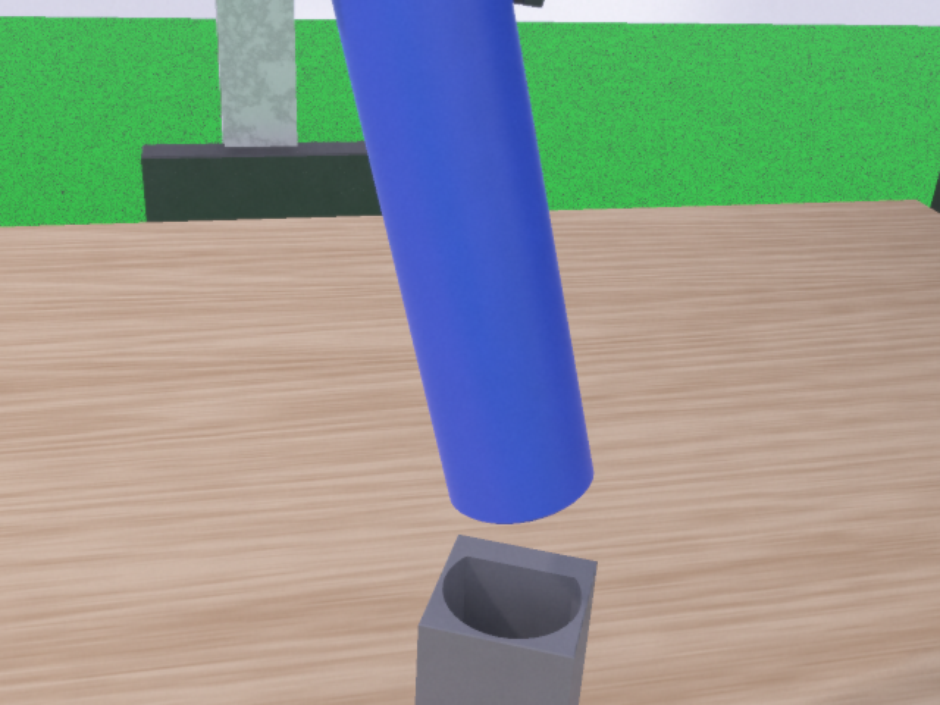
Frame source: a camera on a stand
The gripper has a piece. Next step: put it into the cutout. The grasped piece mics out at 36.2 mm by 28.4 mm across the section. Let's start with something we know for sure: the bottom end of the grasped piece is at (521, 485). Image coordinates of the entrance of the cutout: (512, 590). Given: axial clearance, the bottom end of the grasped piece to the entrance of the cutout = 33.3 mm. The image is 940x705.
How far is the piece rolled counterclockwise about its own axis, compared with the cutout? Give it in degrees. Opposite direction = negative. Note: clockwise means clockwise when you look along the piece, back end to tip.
-1

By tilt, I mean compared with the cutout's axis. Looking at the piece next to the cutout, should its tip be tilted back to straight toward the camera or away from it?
Its tip should be tilted back away from the camera.

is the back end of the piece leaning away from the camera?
yes

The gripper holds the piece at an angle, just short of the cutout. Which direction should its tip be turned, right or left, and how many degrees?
Left, 14 degrees

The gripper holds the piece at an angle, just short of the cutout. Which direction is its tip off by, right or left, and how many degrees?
Right, 14 degrees

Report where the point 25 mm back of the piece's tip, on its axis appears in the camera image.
(503, 396)

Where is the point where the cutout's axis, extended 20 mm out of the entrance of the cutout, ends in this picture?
(517, 528)

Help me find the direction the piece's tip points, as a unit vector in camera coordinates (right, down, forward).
[0.19, 0.89, 0.41]

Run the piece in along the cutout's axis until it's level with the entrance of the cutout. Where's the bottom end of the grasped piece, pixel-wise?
(512, 591)
